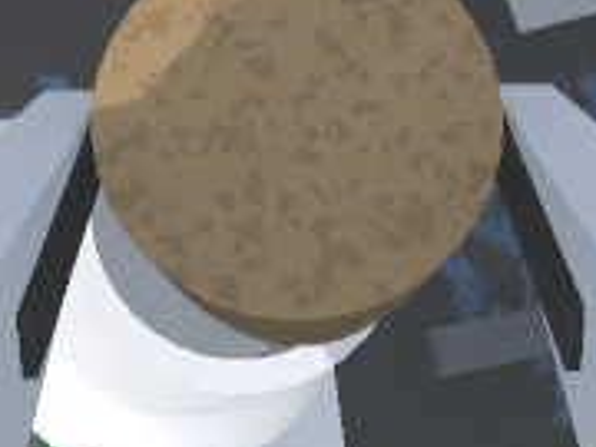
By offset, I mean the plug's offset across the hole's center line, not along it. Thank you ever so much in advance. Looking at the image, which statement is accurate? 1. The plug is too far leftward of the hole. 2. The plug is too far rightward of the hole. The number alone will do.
2
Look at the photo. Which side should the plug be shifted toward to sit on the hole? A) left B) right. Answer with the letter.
A
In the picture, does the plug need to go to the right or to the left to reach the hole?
It needs to go to the left.
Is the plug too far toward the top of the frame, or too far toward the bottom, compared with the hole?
Too far toward the bottom
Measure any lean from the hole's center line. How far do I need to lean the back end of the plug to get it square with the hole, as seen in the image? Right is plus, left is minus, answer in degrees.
16°
